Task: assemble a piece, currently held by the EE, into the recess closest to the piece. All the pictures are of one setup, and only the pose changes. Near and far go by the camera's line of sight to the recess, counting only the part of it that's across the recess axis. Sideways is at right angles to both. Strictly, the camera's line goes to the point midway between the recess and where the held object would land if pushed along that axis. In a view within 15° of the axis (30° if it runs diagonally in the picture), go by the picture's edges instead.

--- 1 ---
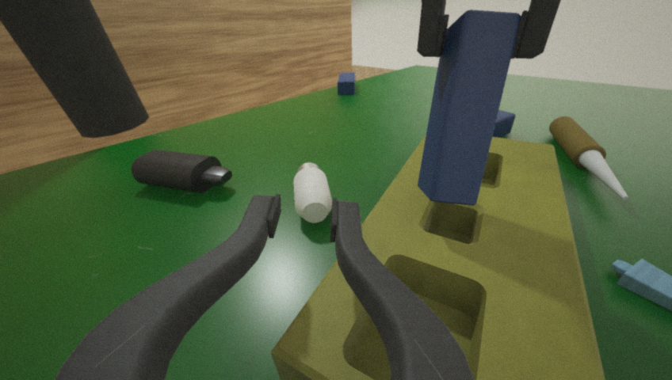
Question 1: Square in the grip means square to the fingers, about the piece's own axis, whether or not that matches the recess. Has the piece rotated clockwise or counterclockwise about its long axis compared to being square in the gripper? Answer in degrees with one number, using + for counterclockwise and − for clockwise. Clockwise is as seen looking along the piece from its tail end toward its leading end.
25

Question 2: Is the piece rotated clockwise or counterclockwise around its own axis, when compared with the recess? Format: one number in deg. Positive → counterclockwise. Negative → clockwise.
25

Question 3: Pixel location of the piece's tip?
[443, 195]

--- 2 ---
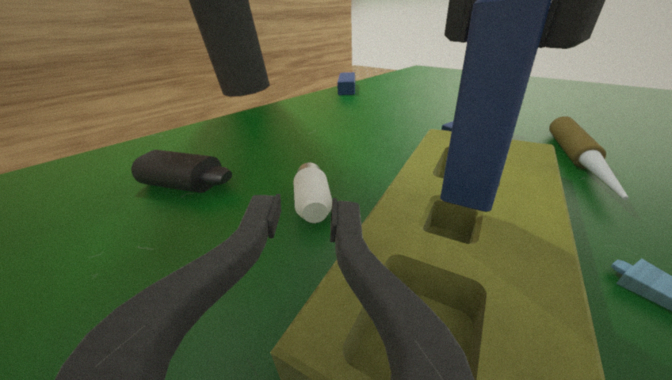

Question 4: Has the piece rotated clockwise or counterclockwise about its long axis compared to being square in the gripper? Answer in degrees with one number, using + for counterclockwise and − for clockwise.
23

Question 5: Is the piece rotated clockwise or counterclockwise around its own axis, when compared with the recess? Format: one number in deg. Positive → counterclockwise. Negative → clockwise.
-4

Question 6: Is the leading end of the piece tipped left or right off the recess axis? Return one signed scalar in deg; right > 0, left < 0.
2

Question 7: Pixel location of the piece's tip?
[469, 193]

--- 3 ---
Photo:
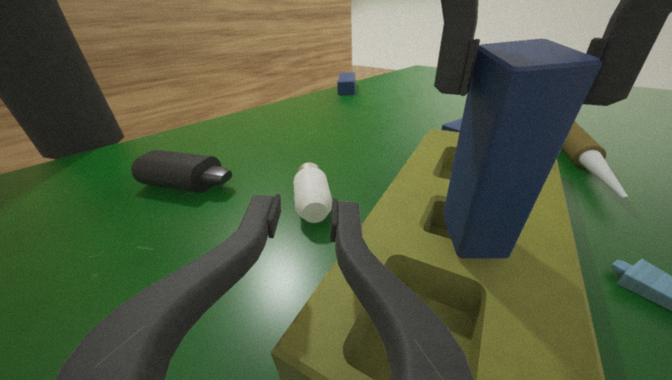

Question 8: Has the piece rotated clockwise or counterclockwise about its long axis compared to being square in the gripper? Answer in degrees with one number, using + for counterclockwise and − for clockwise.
25

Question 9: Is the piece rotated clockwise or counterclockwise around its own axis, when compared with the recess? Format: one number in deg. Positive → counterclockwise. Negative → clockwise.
25

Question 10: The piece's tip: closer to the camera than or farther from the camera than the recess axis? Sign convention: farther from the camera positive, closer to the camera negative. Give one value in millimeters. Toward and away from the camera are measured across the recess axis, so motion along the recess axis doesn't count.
-12

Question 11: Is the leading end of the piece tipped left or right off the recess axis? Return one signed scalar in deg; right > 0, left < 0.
0

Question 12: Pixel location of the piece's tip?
[473, 234]
